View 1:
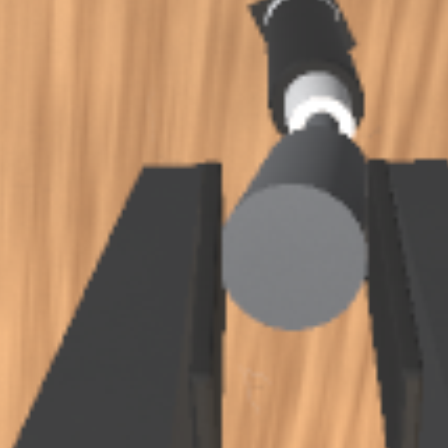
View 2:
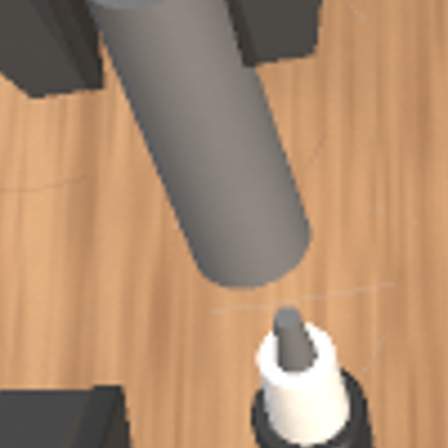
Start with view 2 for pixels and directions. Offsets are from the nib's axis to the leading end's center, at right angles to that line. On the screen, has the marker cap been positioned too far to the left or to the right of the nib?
It has been positioned too far to the left.
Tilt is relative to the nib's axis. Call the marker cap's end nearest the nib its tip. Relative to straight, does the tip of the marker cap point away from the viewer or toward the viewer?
toward
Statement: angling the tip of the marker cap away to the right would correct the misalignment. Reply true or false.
false
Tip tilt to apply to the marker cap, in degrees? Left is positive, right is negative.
+5°
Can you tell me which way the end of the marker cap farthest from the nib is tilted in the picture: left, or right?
Left
